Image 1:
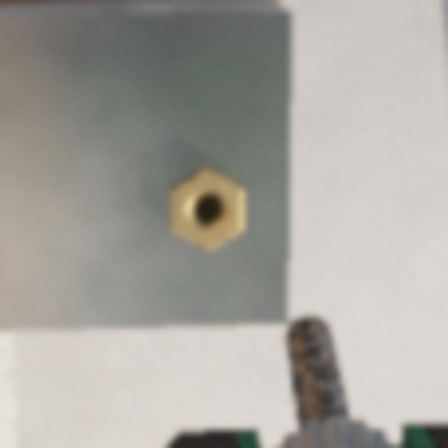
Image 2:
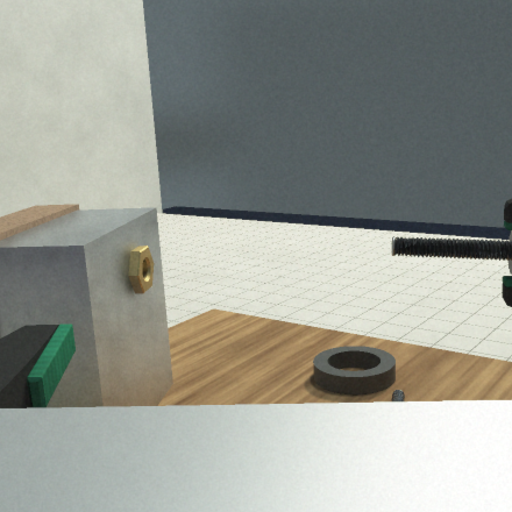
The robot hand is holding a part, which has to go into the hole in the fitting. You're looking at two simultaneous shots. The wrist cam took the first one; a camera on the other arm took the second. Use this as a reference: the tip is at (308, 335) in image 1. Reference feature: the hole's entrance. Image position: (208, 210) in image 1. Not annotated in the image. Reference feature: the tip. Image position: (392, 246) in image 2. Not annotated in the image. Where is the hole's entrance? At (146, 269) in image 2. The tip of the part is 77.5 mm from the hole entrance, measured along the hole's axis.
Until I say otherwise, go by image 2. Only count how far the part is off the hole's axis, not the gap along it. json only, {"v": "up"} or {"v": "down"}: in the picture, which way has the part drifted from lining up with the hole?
{"v": "up"}

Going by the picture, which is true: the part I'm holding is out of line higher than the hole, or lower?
higher

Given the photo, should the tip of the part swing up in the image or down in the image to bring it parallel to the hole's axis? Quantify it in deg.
Down, 3.3 deg

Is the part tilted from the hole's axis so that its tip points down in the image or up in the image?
Up

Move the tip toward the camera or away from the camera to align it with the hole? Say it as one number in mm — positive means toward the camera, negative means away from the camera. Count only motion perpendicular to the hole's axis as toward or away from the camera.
-7.2

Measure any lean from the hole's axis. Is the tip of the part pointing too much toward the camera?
Yes
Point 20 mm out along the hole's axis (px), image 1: (215, 241)
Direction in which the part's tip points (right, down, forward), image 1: [0.07, -0.40, 0.91]
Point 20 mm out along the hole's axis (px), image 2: (206, 268)
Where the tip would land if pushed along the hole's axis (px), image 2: (138, 251)
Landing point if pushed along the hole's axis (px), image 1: (246, 180)
